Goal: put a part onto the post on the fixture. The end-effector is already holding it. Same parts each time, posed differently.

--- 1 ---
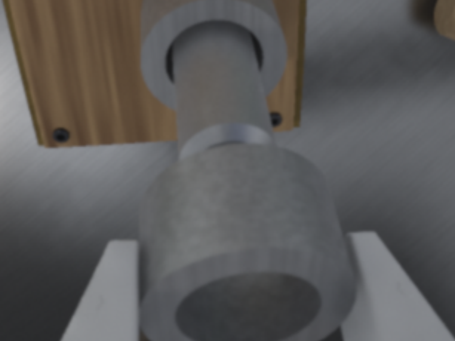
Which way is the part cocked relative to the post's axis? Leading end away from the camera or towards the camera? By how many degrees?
0°
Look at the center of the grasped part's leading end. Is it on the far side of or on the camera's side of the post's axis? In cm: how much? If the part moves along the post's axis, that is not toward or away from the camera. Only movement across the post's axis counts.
0.0 cm
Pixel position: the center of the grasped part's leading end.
(235, 211)
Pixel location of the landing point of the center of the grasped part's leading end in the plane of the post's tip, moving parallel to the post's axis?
(229, 168)
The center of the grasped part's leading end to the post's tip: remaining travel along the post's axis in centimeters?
0.9 cm

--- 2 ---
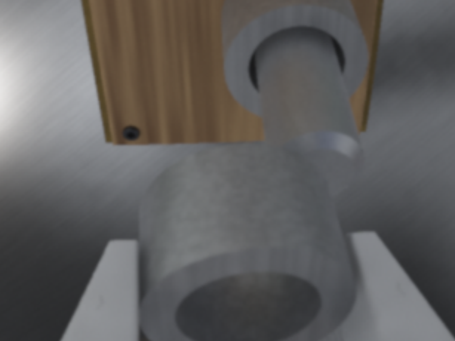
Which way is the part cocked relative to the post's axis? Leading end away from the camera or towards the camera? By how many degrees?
0°
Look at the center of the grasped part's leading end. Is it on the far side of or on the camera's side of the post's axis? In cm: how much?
0.4 cm to the camera's side
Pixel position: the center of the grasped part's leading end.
(235, 211)
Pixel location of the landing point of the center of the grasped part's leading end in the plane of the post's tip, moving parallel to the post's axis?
(233, 170)
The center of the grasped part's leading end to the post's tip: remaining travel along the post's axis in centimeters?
0.9 cm

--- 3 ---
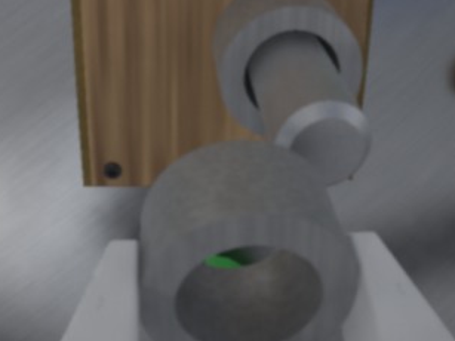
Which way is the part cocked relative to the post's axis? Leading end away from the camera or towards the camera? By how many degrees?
0°
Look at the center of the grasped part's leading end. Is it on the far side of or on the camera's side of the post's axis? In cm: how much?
0.3 cm to the far side
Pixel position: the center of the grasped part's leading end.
(236, 220)
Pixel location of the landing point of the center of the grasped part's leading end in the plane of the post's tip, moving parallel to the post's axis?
(232, 198)
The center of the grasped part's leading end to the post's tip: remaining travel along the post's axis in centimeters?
0.6 cm
